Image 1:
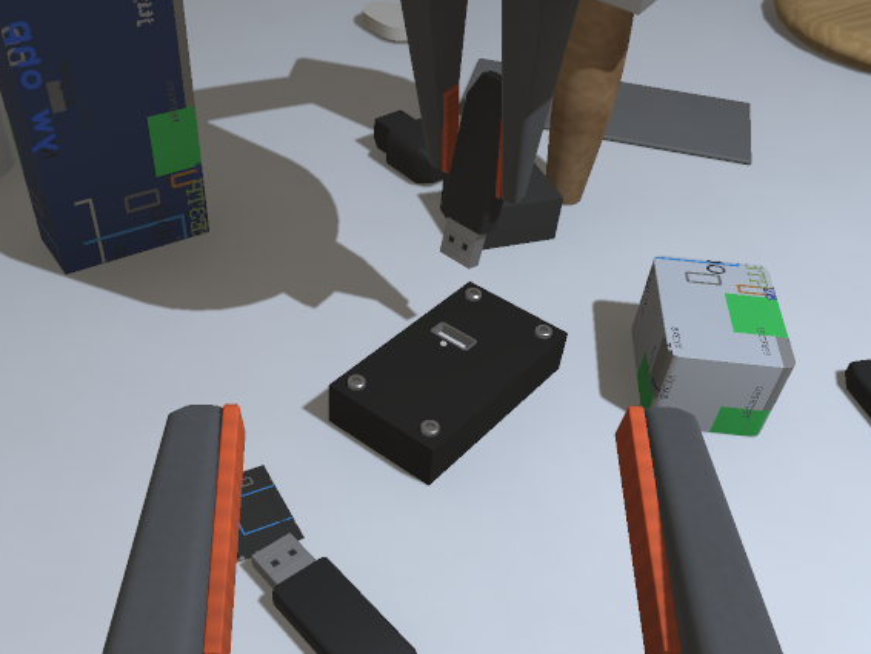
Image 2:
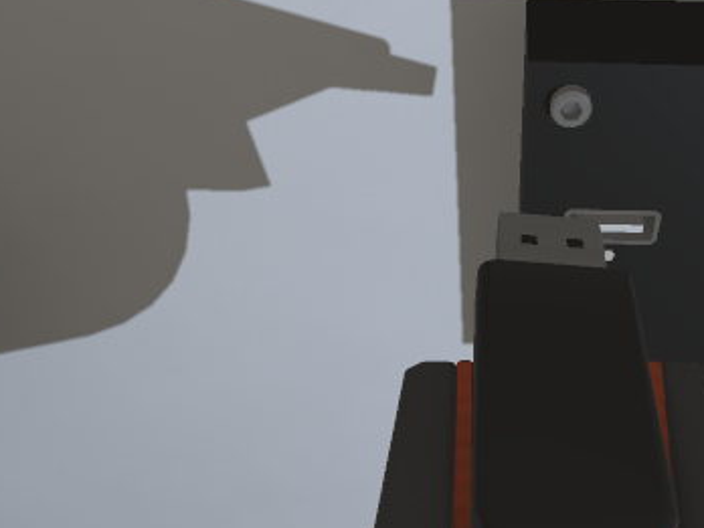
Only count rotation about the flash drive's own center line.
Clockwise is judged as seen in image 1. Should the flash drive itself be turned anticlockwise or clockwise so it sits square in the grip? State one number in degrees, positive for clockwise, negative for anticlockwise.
-5
